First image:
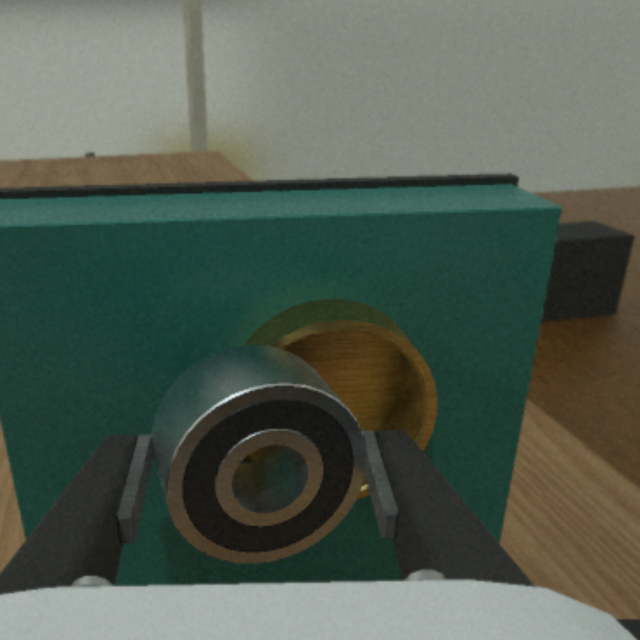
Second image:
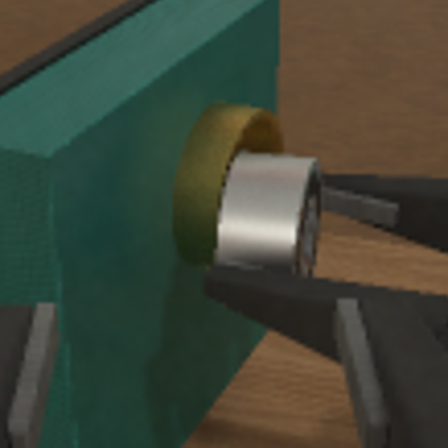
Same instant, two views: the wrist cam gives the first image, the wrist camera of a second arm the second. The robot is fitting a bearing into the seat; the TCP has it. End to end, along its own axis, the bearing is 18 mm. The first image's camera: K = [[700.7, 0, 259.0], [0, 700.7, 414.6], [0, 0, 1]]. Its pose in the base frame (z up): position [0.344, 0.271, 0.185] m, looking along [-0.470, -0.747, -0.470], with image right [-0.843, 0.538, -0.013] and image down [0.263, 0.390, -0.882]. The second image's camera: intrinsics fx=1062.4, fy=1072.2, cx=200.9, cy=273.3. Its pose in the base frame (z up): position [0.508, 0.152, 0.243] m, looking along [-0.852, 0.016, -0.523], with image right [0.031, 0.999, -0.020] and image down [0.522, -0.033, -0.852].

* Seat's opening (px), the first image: [335, 418]
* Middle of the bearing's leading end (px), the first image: [244, 432]
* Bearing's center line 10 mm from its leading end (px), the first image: [258, 457]
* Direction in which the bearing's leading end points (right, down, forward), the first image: [-0.27, -0.44, 0.85]
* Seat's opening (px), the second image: [252, 193]
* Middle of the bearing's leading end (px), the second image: [235, 229]
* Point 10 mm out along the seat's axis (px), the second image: [288, 200]
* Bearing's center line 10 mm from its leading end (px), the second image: [275, 233]
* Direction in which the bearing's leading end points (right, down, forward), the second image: [-0.97, -0.11, 0.24]
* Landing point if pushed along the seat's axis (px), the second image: [221, 226]
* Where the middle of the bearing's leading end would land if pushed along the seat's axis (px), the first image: [243, 423]
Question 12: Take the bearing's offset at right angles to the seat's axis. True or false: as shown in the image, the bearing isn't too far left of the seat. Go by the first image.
False
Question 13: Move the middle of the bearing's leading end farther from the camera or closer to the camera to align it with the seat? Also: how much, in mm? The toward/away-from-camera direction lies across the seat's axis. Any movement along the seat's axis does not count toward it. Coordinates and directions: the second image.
16.3 mm farther
